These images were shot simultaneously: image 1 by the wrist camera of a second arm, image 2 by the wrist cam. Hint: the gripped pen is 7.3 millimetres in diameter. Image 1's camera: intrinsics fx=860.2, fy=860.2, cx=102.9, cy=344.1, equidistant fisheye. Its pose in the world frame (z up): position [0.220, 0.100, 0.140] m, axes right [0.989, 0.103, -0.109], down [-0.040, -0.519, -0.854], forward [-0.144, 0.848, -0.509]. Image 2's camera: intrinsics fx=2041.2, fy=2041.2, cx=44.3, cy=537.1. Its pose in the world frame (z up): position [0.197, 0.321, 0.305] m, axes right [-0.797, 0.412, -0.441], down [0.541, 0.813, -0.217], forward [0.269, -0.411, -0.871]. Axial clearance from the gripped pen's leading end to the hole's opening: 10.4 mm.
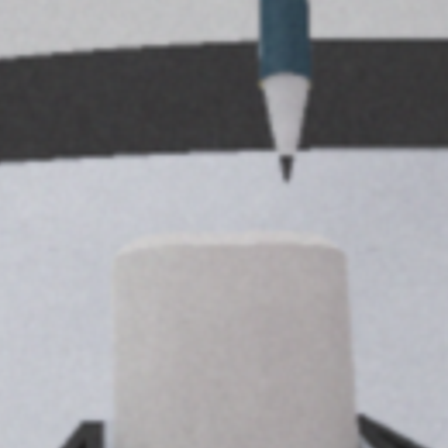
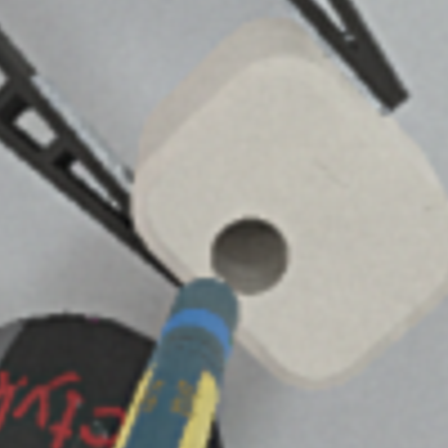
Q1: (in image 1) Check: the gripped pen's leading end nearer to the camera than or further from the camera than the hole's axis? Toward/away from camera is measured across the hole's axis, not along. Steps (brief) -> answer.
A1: Image 1: leading end at (286, 182), hole at (267, 262)
Image 2: leading end at (217, 277), hole at (249, 256)
Let g be the gap along the axis, d the offset away from image 1's camera, and s the offset to the right in image 1
s ≈ 3.3 mm
In image 1 it looks 10.6 mm out along the axis: 0.97 g - 0.25 d = 10.6
In image 2 it looks 2.0 mm out along the axis: 0.23 g + 0.88 d + 0.42 s = 2.0
Solving: g = 10.4 mm, d = -2.0 mm
So: Nearer
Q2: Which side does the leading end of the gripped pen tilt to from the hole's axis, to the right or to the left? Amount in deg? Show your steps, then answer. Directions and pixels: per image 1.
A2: Leading end at (286, 182)
20 mm back along its center line: (285, 48)
If it were straight, that would be at (274, 51)
The difference has a component of 10.6 px to the right
At about 7.03 px/mm, that's 10.6 / 7.03 = 1.5 mm
Its rear end leans asin(1.5 / 20) = 4° that way, so its leading end points to the left
So: Left, 4°
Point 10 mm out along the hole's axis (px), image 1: (263, 191)
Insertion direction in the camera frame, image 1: [0.02, 0.99, -0.16]
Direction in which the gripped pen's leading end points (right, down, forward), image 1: [-0.05, 0.99, -0.10]
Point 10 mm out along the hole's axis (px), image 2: (251, 276)
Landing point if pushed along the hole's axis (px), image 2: (216, 256)
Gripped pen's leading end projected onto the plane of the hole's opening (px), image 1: (292, 257)
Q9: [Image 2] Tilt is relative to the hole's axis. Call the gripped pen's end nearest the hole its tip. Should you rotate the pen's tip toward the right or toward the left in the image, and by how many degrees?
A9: Toward the left, 5°
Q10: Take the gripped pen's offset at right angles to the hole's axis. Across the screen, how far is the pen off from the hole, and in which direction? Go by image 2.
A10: 3.9 mm to the left
